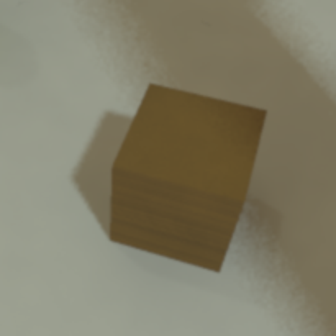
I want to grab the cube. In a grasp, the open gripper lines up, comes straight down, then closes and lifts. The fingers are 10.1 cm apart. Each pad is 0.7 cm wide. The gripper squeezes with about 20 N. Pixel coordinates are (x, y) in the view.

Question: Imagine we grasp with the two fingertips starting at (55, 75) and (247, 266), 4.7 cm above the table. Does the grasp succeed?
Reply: No.
